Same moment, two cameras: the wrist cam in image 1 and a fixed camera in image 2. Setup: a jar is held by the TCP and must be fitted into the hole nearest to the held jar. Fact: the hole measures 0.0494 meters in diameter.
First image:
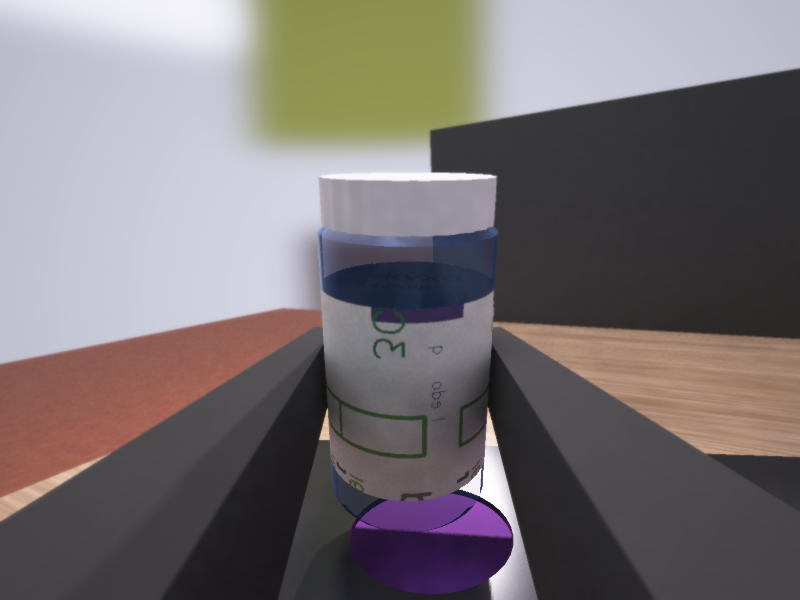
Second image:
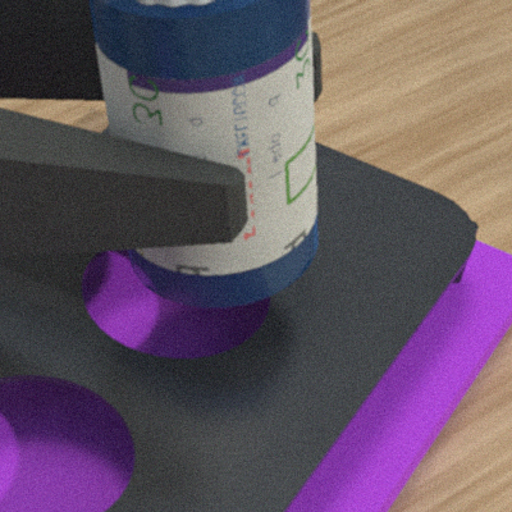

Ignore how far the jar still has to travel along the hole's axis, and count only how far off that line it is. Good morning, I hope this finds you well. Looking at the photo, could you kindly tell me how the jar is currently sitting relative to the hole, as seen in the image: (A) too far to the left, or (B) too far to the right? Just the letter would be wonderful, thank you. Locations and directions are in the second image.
B
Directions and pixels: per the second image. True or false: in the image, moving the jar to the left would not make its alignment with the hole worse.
True
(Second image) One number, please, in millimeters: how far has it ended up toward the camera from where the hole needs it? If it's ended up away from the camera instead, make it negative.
-4 mm
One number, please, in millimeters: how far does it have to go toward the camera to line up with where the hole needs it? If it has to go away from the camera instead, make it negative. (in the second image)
+4 mm
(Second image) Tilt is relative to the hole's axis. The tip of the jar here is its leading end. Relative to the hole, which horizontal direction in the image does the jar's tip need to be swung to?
Left
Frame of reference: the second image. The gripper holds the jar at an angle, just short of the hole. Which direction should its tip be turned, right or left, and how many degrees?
Left, 10.9 degrees
